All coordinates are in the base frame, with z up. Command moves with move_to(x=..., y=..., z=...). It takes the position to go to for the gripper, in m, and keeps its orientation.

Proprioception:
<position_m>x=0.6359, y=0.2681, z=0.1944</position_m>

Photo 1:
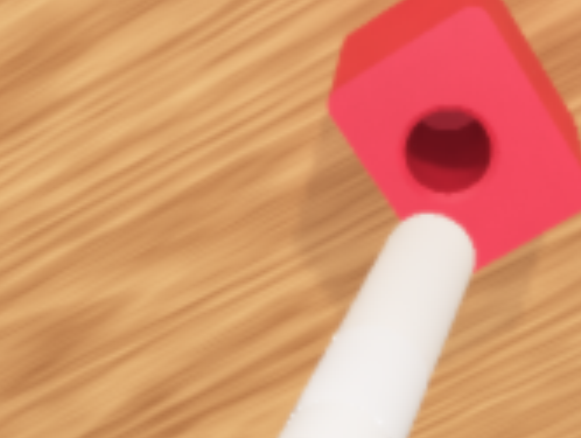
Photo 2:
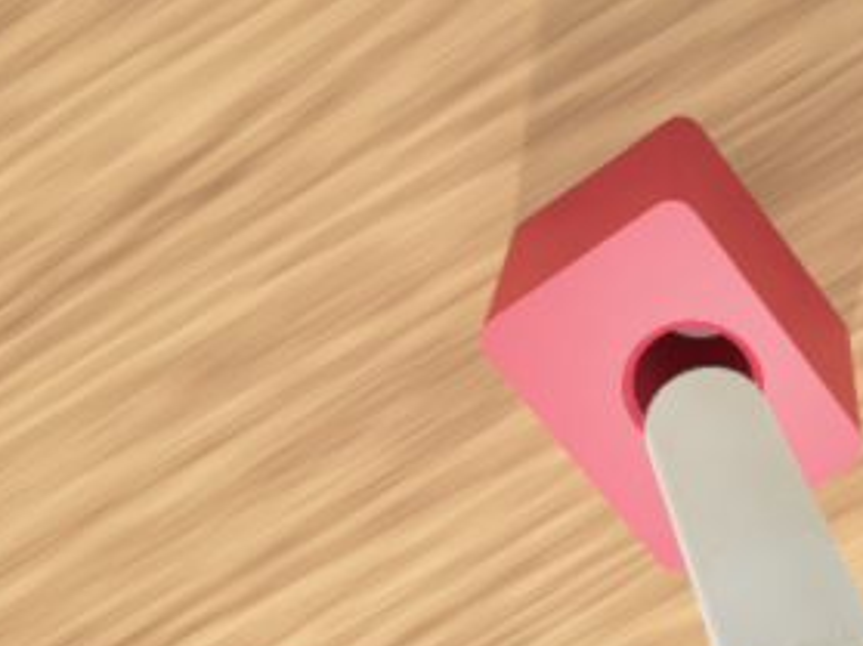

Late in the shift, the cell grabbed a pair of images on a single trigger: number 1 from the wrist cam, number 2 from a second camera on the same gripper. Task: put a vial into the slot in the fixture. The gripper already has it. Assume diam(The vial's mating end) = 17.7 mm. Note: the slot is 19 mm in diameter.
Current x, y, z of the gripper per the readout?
x=0.6359, y=0.2681, z=0.1944
